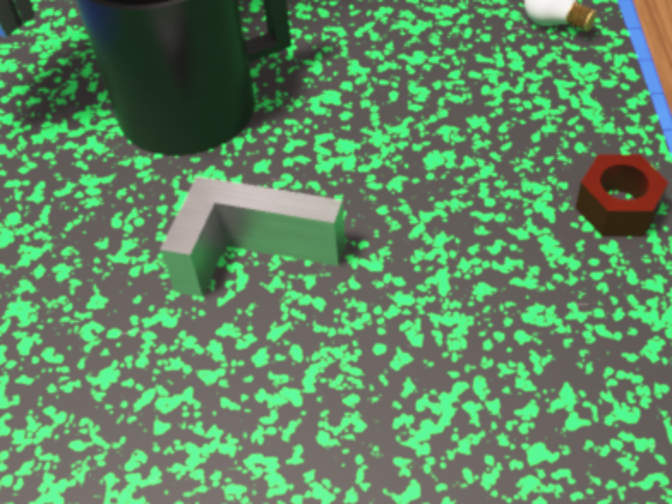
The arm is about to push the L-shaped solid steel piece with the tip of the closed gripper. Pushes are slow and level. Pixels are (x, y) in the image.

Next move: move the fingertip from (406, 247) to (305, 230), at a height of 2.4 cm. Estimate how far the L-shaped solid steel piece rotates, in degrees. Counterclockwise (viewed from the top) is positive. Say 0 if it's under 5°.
0

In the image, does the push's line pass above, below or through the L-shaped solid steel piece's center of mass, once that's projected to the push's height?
Through it

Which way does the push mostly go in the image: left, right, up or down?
left
